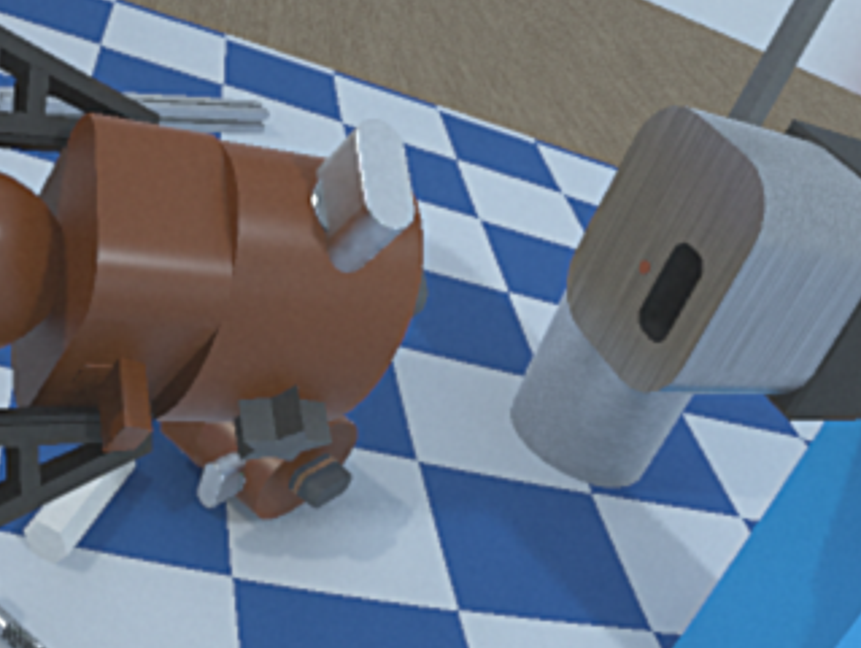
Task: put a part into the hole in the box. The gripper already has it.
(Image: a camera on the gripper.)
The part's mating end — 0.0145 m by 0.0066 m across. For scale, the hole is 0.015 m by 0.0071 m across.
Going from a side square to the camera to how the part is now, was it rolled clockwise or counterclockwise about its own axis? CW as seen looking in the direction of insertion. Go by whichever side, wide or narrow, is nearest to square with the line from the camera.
Counterclockwise
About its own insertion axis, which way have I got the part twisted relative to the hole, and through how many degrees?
Clockwise, through 30 degrees.
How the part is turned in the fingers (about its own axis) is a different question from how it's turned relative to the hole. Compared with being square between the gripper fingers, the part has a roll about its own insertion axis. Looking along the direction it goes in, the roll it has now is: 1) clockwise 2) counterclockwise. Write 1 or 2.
2
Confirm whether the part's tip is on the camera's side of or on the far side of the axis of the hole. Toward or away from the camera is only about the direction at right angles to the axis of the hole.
Far side
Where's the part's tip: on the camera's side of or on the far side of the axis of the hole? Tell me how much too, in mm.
2.2 mm to the far side
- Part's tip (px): (395, 303)
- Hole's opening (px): (669, 292)
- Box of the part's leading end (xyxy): [365, 260, 427, 344]
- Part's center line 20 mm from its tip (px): (241, 290)
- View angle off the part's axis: 58 degrees
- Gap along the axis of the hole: 43.3 mm
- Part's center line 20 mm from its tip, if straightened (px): (241, 290)
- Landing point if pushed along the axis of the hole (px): (655, 325)
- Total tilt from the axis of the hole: 0 degrees
